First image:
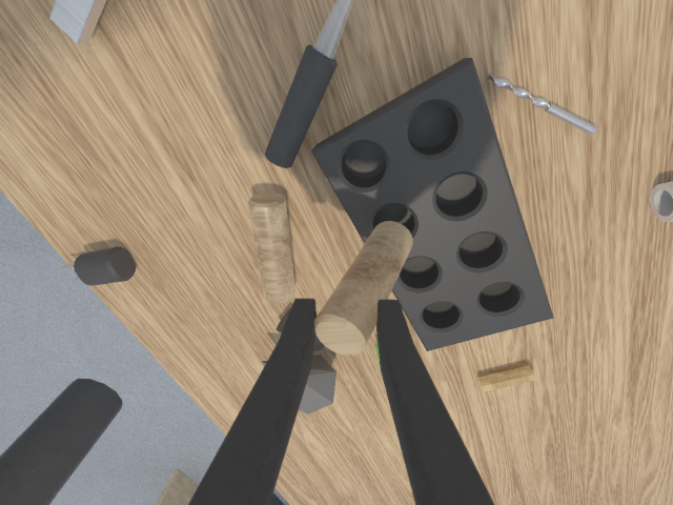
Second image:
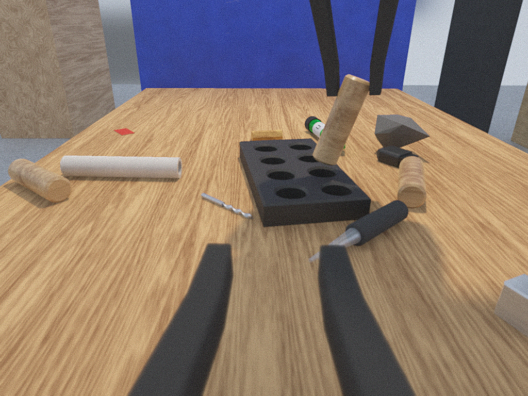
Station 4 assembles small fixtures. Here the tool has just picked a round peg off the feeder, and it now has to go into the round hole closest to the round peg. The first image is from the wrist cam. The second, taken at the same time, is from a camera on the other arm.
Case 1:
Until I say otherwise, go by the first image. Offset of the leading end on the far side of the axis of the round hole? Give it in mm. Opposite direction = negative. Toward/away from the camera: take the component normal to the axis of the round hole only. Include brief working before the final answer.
The first image: leading end at (393, 237), round hole at (393, 225)
The second image: leading end at (323, 160), round hole at (322, 171)
Let g be the gap along the axis, d the offset away from the first image's camera, and s the offset to the right in the first image
s ≈ -0.2 mm
In the first image it looks 6.3 mm out along the axis: 0.44 g + 0.9 d = 6.3
In the second image it looks 9.6 mm out along the axis: 0.93 g + 0.36 d + 0.02 s = 9.6
Solving: g = 9.4 mm, d = 2.4 mm
Final answer: 2.4

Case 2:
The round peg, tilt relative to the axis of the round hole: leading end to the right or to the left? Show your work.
Leading end at (393, 237)
50 mm back along its center line: (360, 296)
If it were straight, that would be at (394, 292)
The difference has a component of 35.2 px to the left
At about 2.3 px/mm, that's 35.2 / 2.3 = 15.3 mm
Its rear end leans asin(15.3 / 50) = 18° that way, so its leading end points to the right
Final answer: right

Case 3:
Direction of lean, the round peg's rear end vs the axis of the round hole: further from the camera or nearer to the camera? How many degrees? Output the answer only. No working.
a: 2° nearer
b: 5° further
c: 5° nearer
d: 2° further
b

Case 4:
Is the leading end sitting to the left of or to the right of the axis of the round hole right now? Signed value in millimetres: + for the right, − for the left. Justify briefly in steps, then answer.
Leading end at (393, 237), round hole at (393, 225)
Gap along the axis ≈ 9.3 mm
Pushed straight in, it lands at (393, 229)
Its miss has a component of 0.4 px to the left
Scale that way ≈ 1.76 px/mm
Offset = 0.4 / 1.76 = 0.2 mm
Final answer: -0.2
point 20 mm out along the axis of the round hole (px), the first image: (394, 242)
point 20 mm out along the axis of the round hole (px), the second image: (324, 150)
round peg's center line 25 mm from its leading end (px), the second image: (334, 135)
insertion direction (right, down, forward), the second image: [-0.01, 0.90, 0.43]
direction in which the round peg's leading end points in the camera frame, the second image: [-0.32, 0.86, 0.39]
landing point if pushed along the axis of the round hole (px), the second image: (323, 170)
